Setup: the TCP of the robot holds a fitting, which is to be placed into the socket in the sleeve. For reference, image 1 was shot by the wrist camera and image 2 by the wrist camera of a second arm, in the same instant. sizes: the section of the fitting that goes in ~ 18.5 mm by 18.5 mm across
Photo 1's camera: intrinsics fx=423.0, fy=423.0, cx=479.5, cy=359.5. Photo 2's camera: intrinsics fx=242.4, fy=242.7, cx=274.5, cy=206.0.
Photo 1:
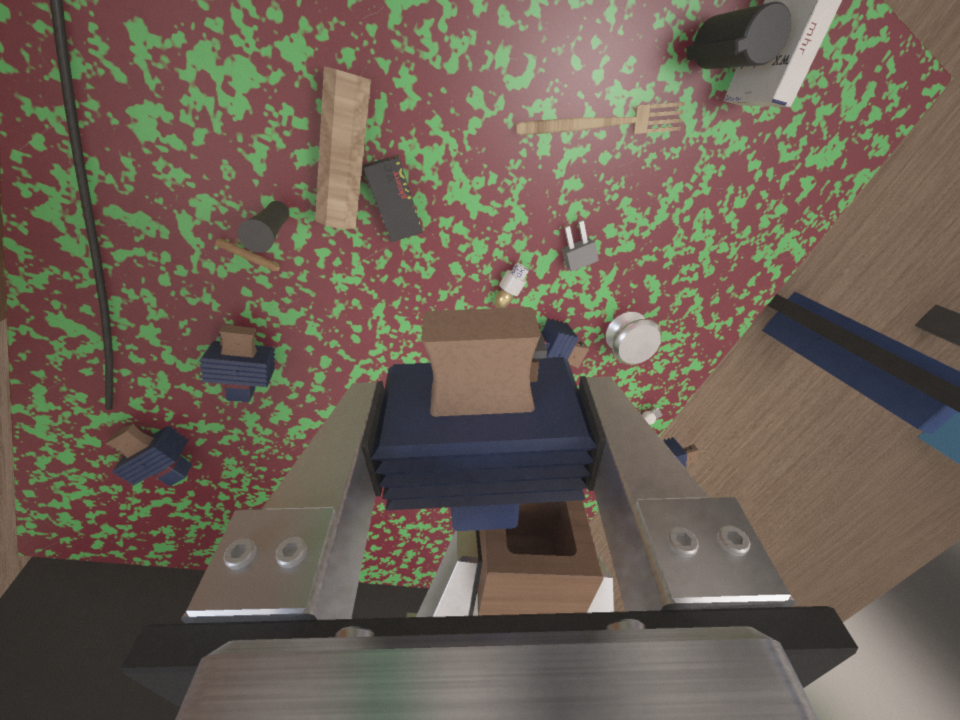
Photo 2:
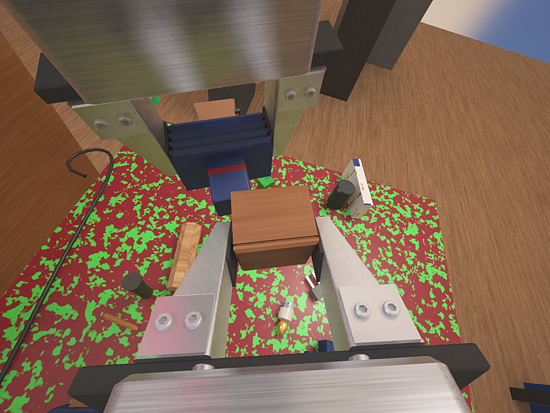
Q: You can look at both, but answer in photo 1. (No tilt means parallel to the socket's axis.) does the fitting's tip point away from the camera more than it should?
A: yes

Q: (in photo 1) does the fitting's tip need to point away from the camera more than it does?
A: no

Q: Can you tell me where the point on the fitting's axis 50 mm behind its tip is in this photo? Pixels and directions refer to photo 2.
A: (218, 126)

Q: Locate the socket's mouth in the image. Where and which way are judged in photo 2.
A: (269, 205)

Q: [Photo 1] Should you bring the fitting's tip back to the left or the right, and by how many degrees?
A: The left, 6°

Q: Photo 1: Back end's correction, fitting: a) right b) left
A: a

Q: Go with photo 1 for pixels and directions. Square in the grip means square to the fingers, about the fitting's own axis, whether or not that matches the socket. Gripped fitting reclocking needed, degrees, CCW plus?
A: -2°

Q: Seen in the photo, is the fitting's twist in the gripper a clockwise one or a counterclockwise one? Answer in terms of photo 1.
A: It's a counterclockwise twist.

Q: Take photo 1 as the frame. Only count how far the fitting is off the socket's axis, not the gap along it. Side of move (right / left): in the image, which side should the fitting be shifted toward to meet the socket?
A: Right

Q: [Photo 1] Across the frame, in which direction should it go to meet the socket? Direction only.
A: right

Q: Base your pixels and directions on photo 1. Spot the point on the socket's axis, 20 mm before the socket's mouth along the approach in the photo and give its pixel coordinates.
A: (551, 478)

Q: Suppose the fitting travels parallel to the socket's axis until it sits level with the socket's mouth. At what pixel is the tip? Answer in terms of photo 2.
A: (234, 212)

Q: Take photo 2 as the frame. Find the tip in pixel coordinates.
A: (234, 206)

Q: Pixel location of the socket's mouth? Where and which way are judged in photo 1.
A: (538, 523)

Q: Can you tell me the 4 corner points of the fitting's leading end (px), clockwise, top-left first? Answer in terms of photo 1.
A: (454, 478), (510, 476), (516, 528), (454, 531)

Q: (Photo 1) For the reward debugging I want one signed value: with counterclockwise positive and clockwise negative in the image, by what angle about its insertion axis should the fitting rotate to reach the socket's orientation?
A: -2°

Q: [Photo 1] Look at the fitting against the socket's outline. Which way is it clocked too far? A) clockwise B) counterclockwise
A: B

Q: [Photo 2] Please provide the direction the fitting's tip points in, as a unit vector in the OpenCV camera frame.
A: [0.24, 0.90, -0.37]

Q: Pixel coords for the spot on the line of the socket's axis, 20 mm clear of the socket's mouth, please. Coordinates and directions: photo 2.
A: (264, 170)

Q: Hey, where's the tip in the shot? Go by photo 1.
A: (483, 502)

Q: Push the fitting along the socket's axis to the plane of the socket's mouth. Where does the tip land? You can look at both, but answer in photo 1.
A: (482, 509)

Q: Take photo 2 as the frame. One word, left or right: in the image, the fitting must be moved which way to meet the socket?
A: right

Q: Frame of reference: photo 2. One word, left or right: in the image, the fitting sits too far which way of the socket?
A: left
